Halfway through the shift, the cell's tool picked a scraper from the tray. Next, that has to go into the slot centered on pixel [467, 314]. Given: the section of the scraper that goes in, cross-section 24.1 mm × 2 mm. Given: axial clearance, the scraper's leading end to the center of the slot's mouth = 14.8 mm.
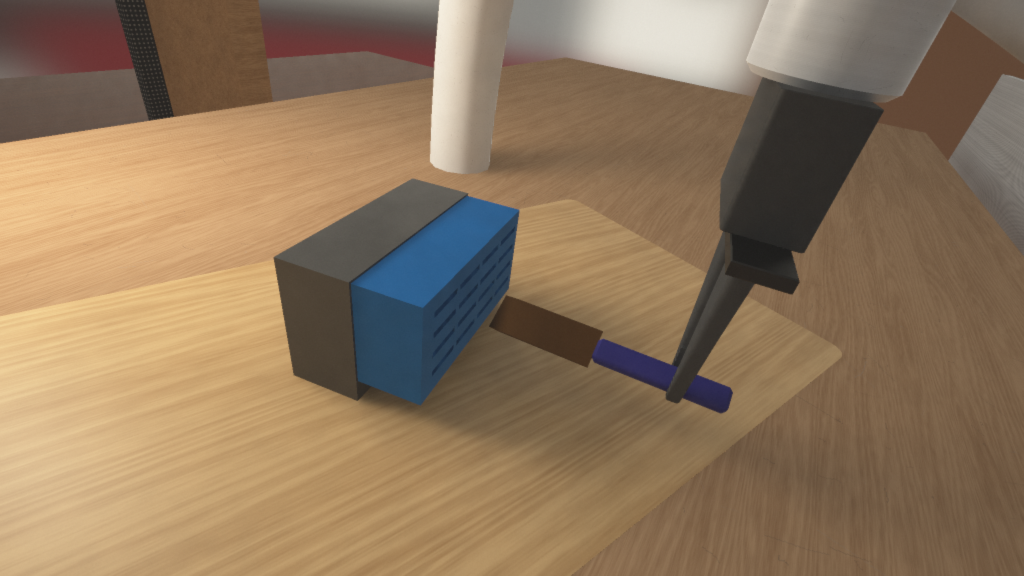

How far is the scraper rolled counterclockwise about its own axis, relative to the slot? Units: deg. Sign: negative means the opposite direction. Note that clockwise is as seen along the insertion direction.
29
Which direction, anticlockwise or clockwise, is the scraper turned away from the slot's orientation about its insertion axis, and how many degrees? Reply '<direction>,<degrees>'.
anticlockwise,29
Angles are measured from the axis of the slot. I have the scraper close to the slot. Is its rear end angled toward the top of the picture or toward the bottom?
Bottom
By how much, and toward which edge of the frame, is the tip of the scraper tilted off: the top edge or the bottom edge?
3° toward the top edge
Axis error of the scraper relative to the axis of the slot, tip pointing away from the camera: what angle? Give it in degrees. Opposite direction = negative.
4
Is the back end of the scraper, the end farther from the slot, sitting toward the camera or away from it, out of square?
Toward the camera
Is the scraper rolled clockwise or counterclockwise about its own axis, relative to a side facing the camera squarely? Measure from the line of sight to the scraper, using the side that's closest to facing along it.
clockwise
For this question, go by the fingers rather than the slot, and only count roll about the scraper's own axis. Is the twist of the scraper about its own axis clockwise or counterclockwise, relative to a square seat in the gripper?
counterclockwise
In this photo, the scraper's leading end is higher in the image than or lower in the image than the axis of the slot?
higher
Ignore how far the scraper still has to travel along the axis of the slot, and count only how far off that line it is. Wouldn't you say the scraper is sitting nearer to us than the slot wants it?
No
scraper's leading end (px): [497, 310]
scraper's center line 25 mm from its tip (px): [534, 325]
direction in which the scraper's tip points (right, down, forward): [-0.89, -0.33, 0.31]
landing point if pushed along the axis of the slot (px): [475, 303]
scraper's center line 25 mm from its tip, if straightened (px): [535, 323]
